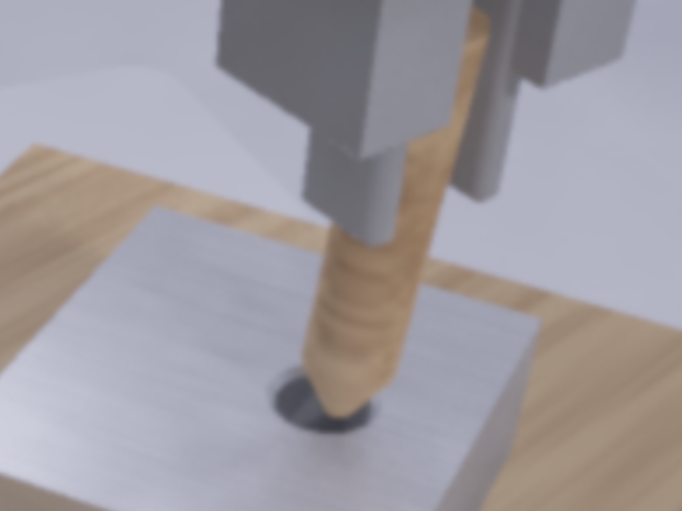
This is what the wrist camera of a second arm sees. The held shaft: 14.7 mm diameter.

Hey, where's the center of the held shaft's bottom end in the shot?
(337, 408)
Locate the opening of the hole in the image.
(324, 398)
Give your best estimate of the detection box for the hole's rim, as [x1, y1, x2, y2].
[274, 368, 373, 428]
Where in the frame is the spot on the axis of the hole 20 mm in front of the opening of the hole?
(339, 290)
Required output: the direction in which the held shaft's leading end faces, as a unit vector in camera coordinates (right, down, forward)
[-0.12, 0.72, 0.69]
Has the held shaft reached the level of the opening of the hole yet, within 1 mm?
Yes
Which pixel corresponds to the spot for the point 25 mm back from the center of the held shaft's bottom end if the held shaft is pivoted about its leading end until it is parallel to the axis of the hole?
(357, 271)
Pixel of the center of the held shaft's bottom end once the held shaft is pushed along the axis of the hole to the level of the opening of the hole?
(337, 409)
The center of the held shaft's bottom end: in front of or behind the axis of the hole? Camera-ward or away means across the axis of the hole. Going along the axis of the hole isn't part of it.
In front
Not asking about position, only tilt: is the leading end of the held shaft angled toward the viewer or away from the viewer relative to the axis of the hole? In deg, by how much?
Away, 0.3°
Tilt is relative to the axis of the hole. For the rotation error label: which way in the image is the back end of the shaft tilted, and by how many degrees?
Right, 4.4°
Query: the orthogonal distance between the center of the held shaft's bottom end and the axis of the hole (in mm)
3 mm
